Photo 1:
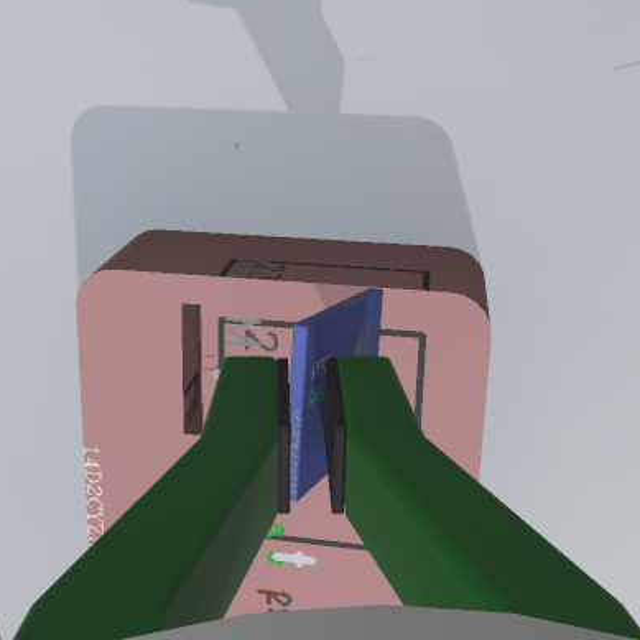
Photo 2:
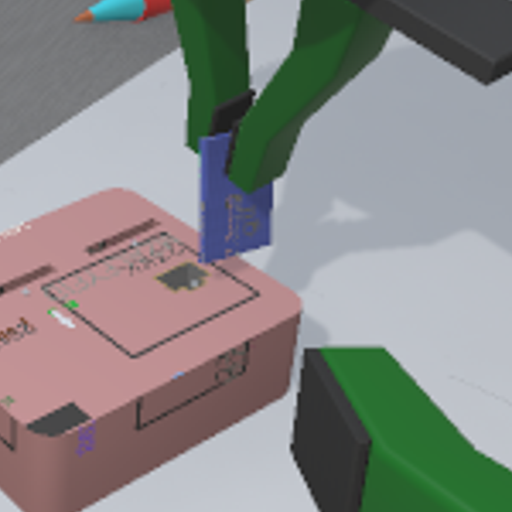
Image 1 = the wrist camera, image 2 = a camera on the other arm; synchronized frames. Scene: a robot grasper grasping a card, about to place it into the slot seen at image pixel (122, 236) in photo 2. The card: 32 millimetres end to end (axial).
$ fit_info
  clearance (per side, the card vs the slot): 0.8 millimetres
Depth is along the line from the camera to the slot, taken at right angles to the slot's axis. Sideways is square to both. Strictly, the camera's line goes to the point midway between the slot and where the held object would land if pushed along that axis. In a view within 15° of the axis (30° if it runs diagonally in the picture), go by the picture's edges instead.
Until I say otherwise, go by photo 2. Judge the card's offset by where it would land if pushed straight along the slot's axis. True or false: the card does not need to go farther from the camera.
False
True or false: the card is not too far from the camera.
True
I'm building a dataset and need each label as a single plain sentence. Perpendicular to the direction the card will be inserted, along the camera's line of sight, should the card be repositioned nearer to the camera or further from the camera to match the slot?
It should be repositioned further from the camera.
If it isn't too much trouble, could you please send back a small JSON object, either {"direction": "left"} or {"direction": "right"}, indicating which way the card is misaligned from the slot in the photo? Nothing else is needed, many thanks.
{"direction": "right"}
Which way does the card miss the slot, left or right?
right
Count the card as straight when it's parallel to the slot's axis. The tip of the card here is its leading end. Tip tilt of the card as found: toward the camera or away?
As found, the tip is tilted 16° toward the camera.
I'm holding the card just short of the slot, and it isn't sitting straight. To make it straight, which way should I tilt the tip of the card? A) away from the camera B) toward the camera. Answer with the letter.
A
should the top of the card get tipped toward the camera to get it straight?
yes
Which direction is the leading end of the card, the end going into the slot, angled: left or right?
right
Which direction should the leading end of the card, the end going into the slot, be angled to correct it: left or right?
left
